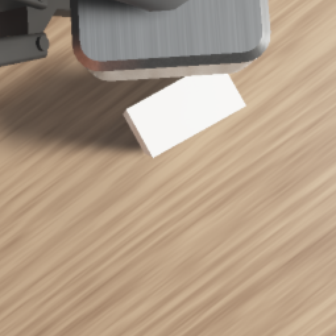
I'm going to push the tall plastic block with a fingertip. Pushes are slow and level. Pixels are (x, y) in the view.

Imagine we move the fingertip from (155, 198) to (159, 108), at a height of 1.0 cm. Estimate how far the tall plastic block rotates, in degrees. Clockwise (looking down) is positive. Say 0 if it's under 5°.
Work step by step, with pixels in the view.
In the view, it goes mostly up.
The center of mass is at (178, 110). Projected to the push's height, it's at (173, 111).
The push's line passes left of the center of mass.
Pushing up, left of the center of mass, turns it clockwise.
Answer: 44
